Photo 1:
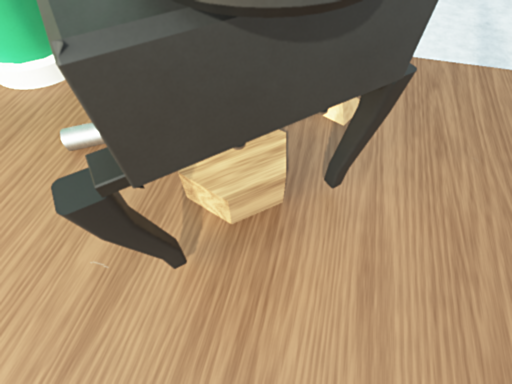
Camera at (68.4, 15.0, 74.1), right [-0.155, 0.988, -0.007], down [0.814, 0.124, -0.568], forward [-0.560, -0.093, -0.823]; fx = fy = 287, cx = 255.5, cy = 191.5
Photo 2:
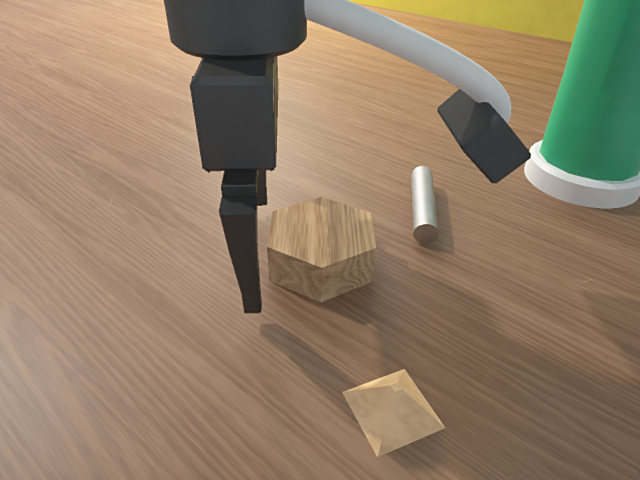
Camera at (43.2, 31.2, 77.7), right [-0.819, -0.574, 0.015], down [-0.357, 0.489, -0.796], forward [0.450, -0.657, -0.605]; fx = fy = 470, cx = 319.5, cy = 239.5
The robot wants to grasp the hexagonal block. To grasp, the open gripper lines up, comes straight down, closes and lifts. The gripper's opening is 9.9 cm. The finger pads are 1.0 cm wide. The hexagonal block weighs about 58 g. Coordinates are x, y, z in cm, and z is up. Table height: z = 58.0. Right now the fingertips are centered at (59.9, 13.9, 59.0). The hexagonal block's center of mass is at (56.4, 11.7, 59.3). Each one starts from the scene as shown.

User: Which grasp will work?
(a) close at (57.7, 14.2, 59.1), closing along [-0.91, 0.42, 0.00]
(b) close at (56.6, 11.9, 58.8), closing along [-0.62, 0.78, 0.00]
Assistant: (b)

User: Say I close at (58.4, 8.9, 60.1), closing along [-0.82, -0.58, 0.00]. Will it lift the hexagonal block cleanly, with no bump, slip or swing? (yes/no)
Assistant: no

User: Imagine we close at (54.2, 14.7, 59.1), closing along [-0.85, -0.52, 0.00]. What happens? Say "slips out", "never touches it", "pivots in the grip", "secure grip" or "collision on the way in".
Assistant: slips out

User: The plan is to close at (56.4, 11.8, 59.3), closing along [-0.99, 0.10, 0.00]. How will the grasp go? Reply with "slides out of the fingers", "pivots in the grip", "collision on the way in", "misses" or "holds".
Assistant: holds

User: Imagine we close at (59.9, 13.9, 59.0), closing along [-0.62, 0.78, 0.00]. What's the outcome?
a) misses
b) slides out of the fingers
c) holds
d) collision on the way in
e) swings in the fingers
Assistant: a

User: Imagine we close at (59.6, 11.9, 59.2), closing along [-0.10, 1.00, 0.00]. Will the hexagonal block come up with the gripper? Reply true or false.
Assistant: false
